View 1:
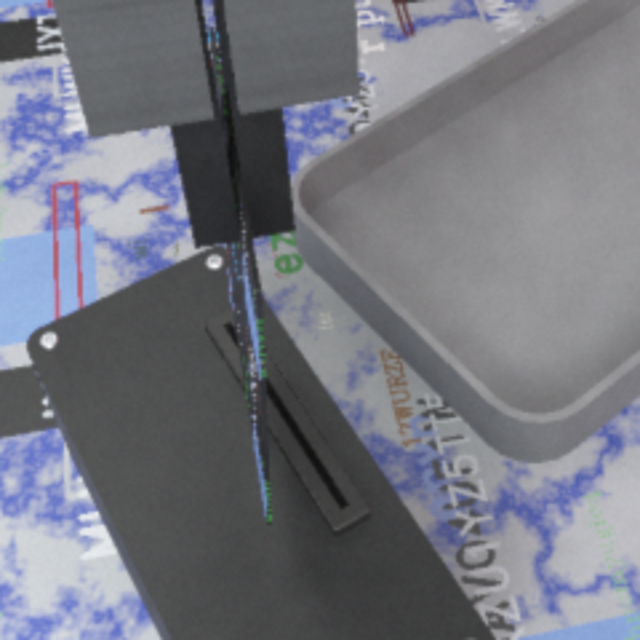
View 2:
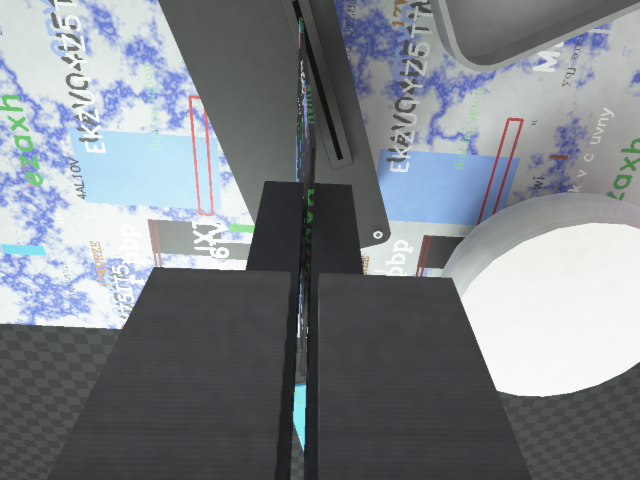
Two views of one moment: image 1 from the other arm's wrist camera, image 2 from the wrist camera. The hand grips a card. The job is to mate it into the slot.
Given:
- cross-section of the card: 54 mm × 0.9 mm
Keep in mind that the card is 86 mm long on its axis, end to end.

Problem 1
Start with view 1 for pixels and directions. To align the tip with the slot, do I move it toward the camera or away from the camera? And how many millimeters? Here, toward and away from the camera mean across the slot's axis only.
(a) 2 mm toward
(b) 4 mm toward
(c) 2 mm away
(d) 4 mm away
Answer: d

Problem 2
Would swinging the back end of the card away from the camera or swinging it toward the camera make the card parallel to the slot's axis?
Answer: Away

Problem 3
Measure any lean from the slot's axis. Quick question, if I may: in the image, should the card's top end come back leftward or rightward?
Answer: It should come back 3° leftward.

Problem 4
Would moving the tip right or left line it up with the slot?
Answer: Right

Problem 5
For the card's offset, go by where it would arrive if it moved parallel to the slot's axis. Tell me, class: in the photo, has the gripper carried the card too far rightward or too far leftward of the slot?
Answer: It has carried it too far leftward.

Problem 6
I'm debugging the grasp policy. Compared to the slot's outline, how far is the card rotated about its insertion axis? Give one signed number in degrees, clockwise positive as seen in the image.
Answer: 19°

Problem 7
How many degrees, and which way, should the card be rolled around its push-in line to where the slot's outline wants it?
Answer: 19° counterclockwise.
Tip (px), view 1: [249, 404]
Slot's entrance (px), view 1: [282, 409]
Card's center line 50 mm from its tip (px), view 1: [241, 273]
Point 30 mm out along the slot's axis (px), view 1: [270, 331]
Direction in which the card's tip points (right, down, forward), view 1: [-0.07, 0.62, 0.78]
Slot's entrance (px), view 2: [319, 87]
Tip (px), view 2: [298, 106]
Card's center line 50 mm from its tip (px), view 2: [302, 183]
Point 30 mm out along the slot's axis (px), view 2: [319, 113]
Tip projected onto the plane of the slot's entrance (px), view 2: [300, 97]
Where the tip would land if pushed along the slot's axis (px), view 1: [254, 430]

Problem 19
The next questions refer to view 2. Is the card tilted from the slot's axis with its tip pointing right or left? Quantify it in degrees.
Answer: Left, 3°

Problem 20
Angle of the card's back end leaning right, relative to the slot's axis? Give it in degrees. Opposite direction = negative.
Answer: 3
